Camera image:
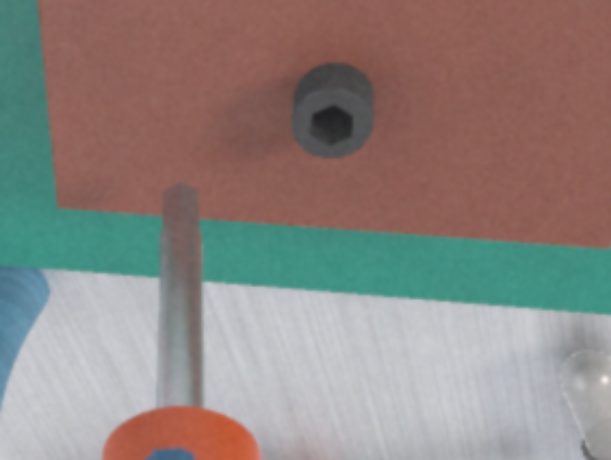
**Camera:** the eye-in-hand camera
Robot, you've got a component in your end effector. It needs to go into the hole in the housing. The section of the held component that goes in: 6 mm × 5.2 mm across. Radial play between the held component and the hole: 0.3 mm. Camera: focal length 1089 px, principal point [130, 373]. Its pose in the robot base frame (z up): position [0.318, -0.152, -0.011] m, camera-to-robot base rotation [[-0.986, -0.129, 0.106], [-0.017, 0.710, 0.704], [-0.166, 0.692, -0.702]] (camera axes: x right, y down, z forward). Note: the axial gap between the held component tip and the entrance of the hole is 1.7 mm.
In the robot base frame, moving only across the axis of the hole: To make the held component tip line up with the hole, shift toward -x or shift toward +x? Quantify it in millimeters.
-x, 20.4 mm

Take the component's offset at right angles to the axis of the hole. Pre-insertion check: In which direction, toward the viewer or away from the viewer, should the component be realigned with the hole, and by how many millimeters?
Toward the viewer, 14.4 mm

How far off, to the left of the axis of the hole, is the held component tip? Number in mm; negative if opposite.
19.9

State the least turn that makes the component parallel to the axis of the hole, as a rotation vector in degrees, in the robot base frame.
[0, 8, 0]

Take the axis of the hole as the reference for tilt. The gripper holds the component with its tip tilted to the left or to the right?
The tip is tilted to the left.

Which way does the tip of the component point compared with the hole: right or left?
Left

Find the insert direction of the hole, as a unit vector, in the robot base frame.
[0.00, 0.00, -1.00]
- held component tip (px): [180, 197]
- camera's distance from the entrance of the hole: 15.9 cm
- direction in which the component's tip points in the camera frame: [0.03, -0.70, 0.71]
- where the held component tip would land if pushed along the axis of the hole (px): [182, 190]
